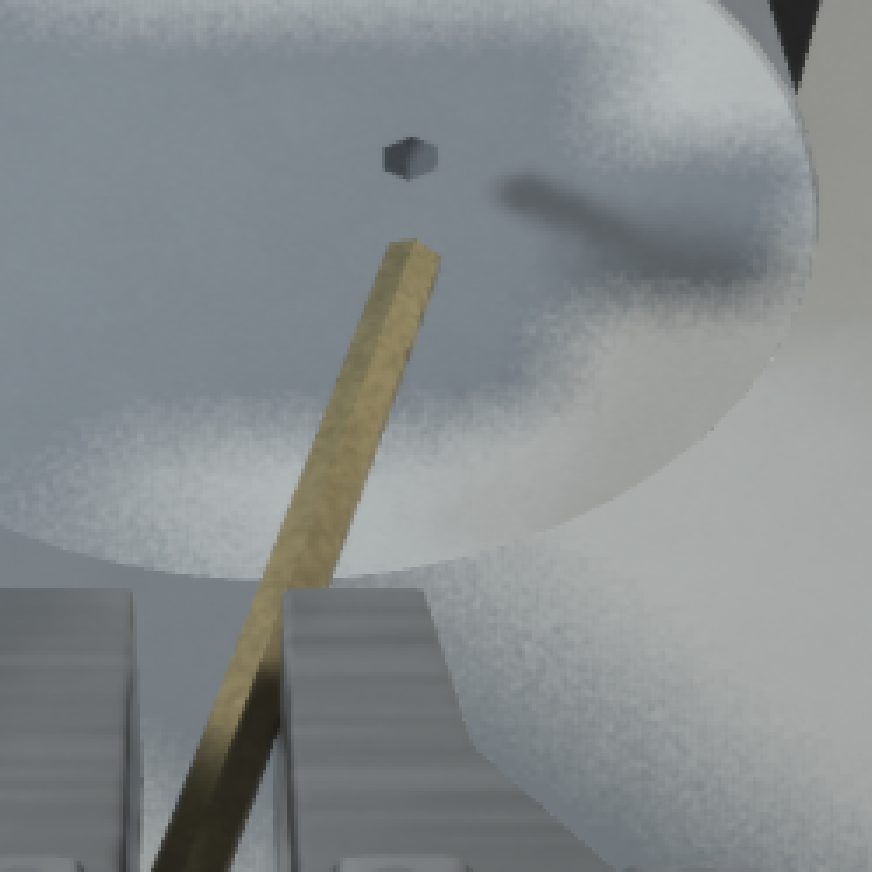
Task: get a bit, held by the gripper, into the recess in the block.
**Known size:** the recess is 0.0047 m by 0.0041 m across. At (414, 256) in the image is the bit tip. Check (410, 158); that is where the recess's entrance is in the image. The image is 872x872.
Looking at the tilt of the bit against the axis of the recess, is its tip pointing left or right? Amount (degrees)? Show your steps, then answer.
Tip at (414, 256)
30 mm back along its center line: (292, 591)
If it were straight, that would be at (448, 611)
The difference has a component of 153.1 px left
At about 16.01 px/mm, that's 153.1 / 16.01 = 9.6 mm
Its tail end leans asin(9.6 / 30) = 19° that way, so its tip points right
=> Right, 19°
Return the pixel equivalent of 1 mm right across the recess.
13.2
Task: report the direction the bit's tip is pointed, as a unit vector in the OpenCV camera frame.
[0.32, -0.68, 0.66]
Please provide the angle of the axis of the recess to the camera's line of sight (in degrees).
45°
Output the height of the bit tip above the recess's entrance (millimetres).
10.3 mm
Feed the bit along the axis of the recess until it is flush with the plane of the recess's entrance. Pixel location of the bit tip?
(405, 157)
